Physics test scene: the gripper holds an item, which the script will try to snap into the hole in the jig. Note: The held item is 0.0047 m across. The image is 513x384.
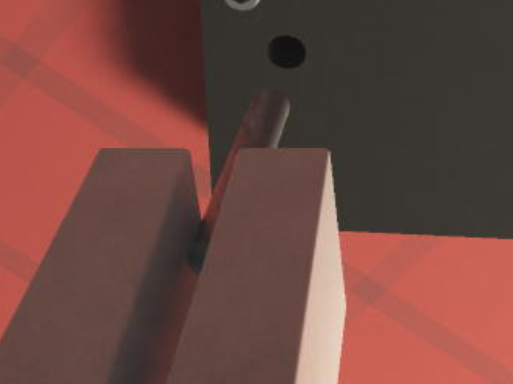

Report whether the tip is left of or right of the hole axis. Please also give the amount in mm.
0.0 mm

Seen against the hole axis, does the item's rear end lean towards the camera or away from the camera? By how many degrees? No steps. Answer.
Towards, 10°

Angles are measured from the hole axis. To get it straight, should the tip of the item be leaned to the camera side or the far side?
Lean it 10° to the camera side.

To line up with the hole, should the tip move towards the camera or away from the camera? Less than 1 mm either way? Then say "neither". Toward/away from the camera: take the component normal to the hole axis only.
neither

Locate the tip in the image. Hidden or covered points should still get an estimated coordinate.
(270, 106)

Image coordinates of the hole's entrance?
(286, 52)

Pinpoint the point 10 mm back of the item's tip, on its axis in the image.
(257, 139)

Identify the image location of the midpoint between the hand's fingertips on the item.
(226, 232)

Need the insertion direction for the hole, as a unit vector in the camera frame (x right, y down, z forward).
[-0.01, -0.48, 0.88]

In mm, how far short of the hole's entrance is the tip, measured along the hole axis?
13.0 mm

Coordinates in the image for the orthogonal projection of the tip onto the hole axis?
(269, 106)

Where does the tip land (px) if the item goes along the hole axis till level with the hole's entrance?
(286, 52)

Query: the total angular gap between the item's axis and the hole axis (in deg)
10°
